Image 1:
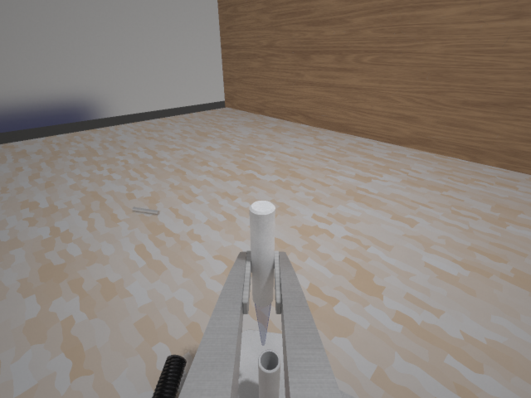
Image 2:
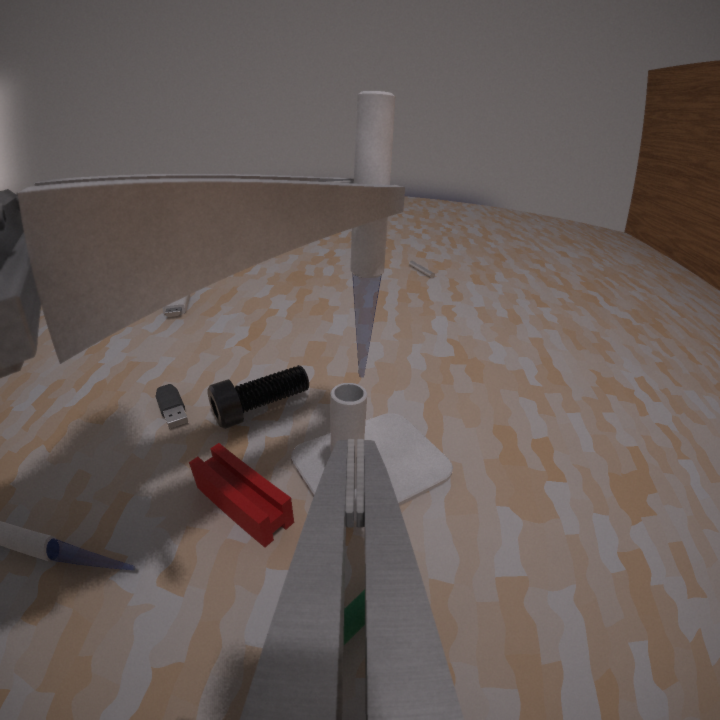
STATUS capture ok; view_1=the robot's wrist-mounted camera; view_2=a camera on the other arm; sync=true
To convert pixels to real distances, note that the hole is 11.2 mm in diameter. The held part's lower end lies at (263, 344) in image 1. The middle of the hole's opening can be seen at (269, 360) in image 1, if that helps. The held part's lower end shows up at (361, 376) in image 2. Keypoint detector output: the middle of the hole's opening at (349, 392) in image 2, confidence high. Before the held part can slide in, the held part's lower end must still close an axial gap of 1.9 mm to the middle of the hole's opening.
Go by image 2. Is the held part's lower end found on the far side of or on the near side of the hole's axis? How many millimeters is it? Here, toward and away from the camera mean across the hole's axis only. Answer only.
far side, 9 mm
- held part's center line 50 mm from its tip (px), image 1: (262, 289)
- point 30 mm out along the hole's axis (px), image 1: (269, 330)
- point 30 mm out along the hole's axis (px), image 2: (351, 321)
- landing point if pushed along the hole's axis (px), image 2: (361, 380)
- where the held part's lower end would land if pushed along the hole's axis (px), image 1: (263, 345)
